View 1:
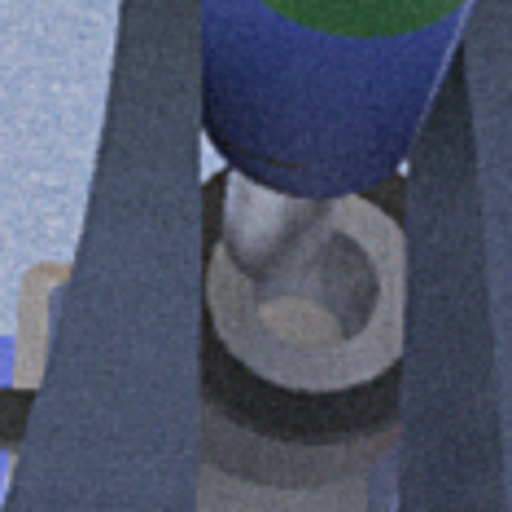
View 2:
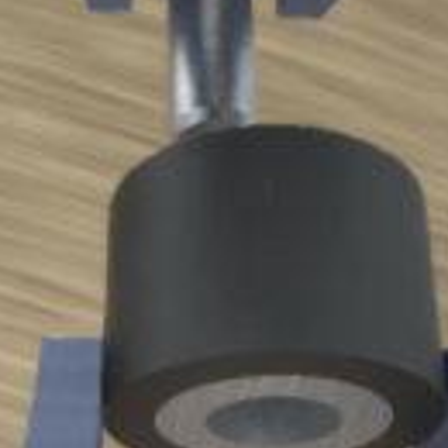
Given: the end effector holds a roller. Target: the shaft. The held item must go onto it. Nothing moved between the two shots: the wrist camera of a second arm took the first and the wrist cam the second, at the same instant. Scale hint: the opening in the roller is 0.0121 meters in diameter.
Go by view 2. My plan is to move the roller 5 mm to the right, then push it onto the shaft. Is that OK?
No. That move goes the wrong way. Shift the roller 5 mm to the left. Then push it straight on.

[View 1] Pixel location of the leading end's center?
(316, 286)

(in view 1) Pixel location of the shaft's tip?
(272, 238)

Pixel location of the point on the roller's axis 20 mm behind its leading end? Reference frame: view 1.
(291, 348)

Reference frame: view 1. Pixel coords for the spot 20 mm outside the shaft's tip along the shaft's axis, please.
(252, 313)

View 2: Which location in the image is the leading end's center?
(267, 211)

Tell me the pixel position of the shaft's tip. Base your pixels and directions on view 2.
(213, 141)

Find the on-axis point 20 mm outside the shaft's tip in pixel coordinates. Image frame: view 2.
(216, 320)

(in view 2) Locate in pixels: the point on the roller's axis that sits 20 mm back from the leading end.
(273, 408)

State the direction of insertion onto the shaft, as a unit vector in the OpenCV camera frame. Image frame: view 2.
[0.04, -0.92, 0.40]

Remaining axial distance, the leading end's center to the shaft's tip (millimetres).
9 mm

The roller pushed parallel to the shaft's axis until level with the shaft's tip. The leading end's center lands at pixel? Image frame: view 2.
(263, 137)

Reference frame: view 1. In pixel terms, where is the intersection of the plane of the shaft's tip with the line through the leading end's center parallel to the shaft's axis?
(328, 251)
